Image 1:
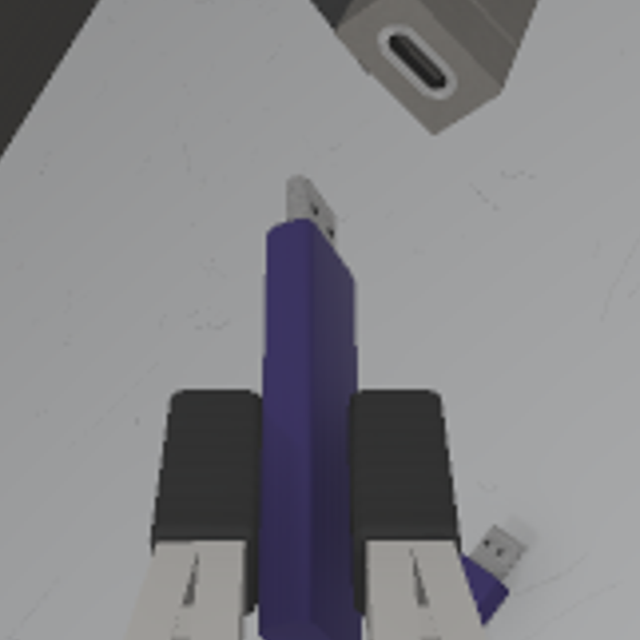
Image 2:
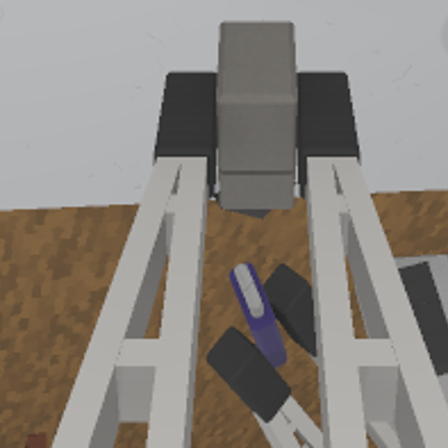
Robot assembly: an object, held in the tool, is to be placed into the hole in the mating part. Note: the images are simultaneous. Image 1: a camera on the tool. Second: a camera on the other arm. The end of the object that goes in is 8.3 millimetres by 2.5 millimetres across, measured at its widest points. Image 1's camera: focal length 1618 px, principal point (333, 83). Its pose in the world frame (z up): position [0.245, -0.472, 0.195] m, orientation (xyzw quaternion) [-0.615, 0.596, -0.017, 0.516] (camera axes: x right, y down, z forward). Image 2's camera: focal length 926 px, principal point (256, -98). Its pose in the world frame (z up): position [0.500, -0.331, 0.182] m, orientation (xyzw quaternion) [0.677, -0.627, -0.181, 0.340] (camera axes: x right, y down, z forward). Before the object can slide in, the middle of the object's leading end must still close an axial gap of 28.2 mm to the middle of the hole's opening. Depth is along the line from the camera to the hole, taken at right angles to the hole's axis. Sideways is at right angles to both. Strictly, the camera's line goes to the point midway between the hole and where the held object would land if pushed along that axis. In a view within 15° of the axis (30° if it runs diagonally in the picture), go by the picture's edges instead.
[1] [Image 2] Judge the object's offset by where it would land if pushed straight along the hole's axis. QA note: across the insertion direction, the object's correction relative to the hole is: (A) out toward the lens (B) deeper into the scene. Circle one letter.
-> B
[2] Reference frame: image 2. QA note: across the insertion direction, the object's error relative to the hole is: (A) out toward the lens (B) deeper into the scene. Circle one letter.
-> A
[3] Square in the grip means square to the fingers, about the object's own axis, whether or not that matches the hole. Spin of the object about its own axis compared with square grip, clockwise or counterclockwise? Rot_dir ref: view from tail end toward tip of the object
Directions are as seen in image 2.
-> counterclockwise
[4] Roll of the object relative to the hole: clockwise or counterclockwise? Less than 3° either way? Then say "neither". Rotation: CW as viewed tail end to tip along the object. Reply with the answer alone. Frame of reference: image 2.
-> clockwise
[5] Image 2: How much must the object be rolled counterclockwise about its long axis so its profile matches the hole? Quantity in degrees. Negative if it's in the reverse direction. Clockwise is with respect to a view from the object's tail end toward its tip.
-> 23
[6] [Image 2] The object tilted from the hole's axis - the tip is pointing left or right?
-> left
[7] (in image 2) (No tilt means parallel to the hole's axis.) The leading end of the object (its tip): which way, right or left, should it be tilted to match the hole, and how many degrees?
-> Right, 5°
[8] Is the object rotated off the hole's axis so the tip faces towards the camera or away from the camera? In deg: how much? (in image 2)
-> towards, 20°
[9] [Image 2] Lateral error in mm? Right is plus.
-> -2 mm
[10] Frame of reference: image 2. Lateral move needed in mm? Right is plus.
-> 2 mm
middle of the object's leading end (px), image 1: (311, 199)
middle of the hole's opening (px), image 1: (417, 61)
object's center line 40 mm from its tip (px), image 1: (311, 566)
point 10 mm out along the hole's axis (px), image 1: (393, 111)
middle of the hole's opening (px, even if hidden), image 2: (256, 164)
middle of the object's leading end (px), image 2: (247, 285)
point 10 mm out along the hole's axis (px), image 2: (256, 204)
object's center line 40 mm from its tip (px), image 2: (265, 333)
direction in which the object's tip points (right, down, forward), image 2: [-0.09, -0.59, -0.81]
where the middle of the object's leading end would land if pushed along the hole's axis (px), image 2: (246, 180)
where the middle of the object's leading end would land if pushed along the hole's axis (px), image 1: (388, 49)
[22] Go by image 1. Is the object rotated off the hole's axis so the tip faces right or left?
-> left
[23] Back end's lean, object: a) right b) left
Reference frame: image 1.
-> a
